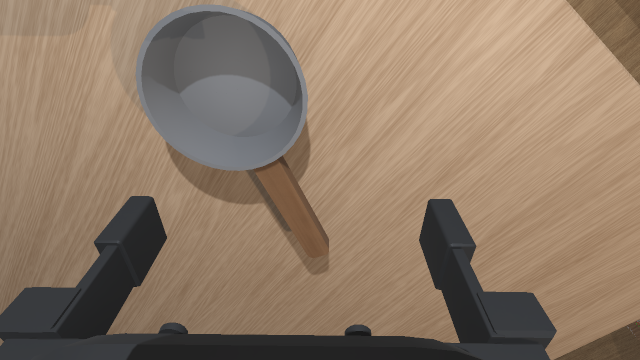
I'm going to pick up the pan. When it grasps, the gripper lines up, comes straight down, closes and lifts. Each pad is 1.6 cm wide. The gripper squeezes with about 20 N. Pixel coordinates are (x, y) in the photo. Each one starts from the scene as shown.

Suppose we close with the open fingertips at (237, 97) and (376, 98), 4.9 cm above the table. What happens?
The fingers miss it, and close on air.

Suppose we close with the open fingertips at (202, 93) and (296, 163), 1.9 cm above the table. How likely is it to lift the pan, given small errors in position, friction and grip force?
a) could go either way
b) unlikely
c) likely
b
